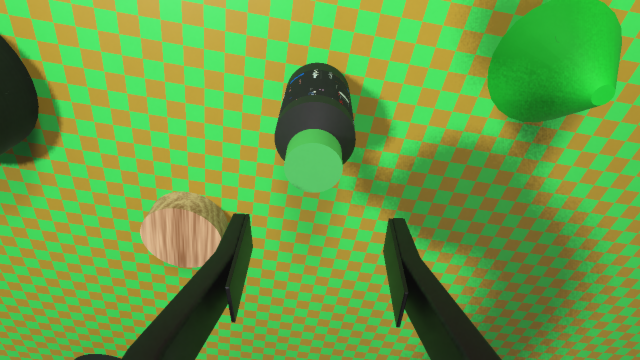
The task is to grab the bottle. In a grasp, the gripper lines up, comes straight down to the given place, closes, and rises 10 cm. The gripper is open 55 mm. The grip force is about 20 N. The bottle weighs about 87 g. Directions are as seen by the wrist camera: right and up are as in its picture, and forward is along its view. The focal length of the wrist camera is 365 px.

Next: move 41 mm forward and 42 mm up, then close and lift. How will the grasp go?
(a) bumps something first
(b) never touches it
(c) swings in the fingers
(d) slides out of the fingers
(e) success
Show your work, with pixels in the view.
Open fingertips: (266, 138) and (372, 141)
Their height above the table: 73 mm
Way in: clear.
The fingers overlap it by 22 mm from their tips.
Width at the pads: 34 mm
Once gripped, the pads press on it about 30° from head-on.
Weight: about 87 g
Center of mass: (316, 120), 3 mm horizontally from the middle of where it's gripped
The pads can hold that.
Answer: e
